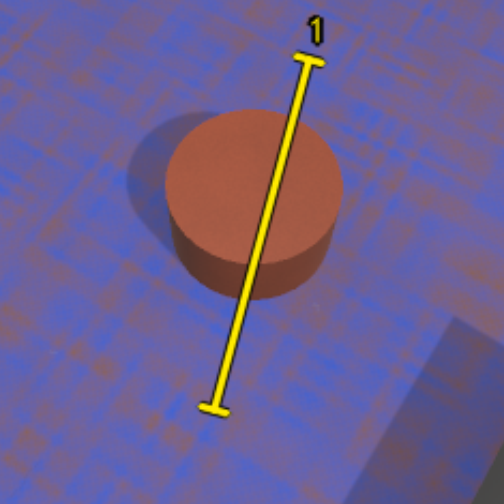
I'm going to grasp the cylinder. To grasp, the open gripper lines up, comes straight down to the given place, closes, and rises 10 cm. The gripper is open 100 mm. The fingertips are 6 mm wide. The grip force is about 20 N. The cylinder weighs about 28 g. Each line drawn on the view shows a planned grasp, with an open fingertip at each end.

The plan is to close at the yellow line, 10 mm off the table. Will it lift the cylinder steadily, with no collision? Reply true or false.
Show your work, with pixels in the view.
Open fingertips: [214, 409] and [309, 59]
Way in: clear.
The fingers overlap it by 12 mm from their tips.
Width at the pads: 41 mm
Once gripped, the pads press on it about 10° from head-on.
Weight: about 28 g
Center of mass: [252, 205], 4 mm horizontally from the middle of where it's gripped
The pads can hold that.
Answer: true
